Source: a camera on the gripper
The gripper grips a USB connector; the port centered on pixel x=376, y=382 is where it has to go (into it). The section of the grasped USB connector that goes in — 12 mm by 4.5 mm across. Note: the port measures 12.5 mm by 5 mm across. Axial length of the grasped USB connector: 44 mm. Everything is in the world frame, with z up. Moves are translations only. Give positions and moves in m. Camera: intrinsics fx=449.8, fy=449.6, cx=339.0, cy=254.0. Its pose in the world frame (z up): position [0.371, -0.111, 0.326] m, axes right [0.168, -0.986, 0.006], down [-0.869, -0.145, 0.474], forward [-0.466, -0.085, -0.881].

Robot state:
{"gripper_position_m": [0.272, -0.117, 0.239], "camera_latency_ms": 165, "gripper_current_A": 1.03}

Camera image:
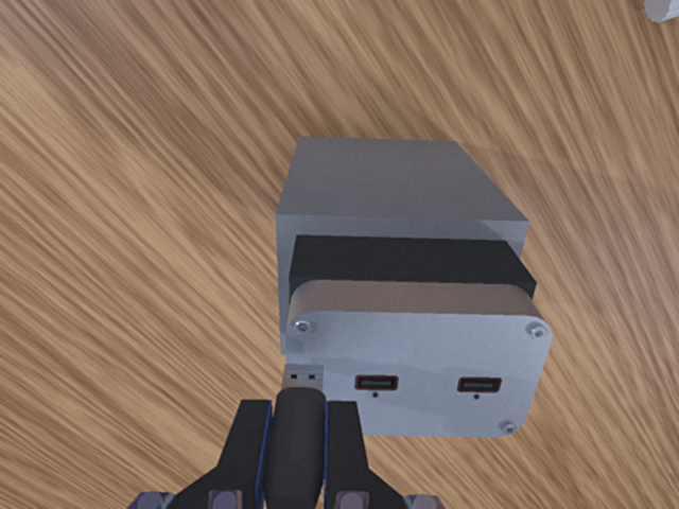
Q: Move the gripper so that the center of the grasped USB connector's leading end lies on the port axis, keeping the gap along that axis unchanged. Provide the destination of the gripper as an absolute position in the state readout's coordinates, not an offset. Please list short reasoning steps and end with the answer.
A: Now at [0.272, -0.117, 0.239]
Move by [-0.007, -0.025, 0.000]
x: 0.272 - 0.007 = 0.265
y: -0.117 - 0.025 = -0.142
z: 0.239 + 0.000 = 0.239
So: [0.265, -0.142, 0.239]

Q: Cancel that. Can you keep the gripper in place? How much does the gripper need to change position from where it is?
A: [0.000, 0.000, 0.000]
